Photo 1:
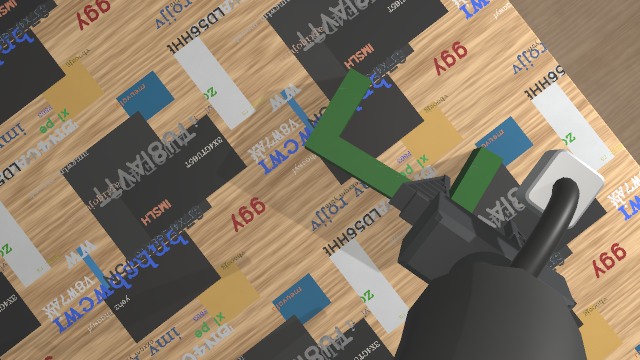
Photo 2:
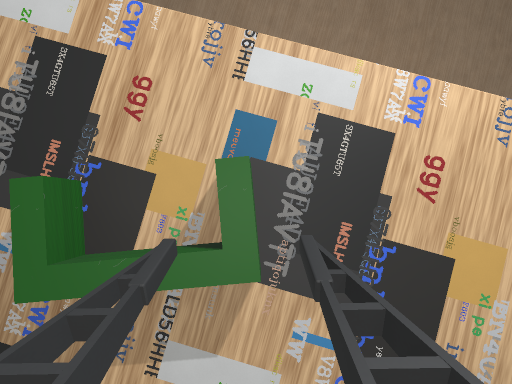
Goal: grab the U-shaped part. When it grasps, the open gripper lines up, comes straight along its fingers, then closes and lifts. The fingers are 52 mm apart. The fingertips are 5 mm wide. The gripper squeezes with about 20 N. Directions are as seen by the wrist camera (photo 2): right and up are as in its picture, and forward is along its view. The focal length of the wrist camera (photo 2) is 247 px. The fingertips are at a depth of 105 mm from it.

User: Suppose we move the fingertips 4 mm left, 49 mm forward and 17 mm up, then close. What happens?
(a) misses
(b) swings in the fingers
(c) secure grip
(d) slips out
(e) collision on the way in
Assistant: c

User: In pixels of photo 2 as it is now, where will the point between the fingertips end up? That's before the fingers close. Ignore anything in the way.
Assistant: (237, 201)

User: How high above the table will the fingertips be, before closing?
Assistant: 18 mm

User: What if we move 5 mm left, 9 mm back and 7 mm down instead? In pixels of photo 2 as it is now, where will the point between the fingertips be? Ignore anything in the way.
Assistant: (222, 268)

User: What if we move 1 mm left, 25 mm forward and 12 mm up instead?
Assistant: (239, 212)

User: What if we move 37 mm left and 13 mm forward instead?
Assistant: (162, 239)

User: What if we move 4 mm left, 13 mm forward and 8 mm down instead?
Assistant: (230, 257)
